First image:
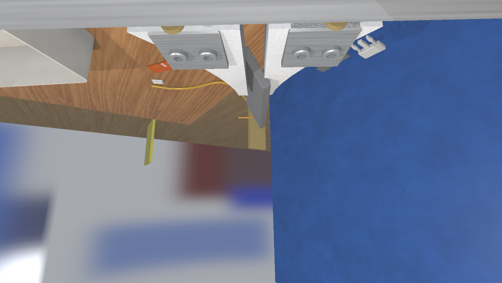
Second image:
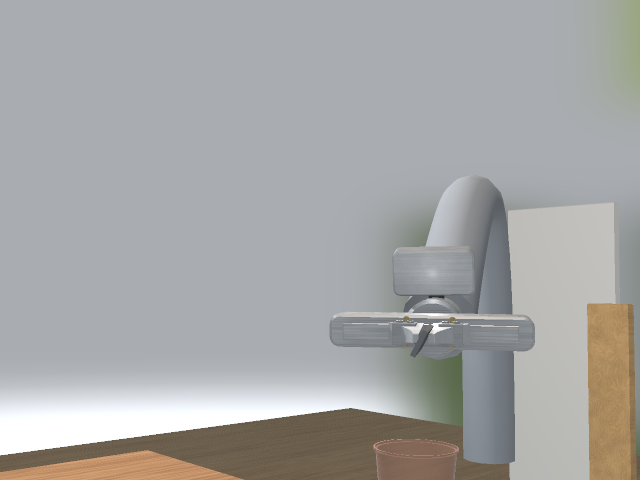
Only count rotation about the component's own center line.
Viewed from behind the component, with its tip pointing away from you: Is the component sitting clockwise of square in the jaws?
No
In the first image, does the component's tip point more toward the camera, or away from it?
Away
